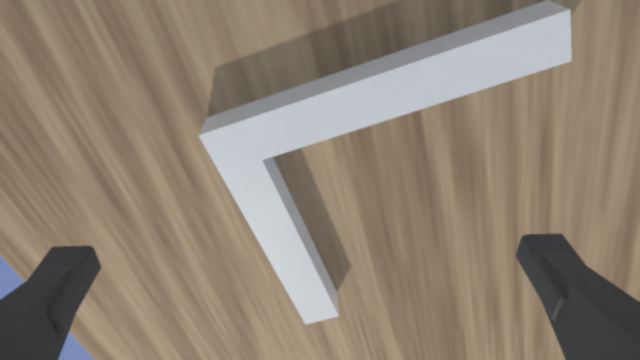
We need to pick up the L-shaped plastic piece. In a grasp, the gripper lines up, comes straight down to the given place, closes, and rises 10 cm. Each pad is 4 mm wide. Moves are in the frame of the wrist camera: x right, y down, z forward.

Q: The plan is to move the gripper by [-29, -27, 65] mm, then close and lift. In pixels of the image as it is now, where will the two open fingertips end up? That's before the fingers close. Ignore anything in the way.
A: [111, 156] and [365, 150]

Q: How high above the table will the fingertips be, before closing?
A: 5 mm

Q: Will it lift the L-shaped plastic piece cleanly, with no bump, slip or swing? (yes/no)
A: yes

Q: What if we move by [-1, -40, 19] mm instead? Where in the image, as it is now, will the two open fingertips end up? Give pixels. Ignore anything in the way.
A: [129, 97] and [480, 89]

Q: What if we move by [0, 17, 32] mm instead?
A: [153, 293] and [469, 284]

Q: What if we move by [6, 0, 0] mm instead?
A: [126, 256] and [545, 245]
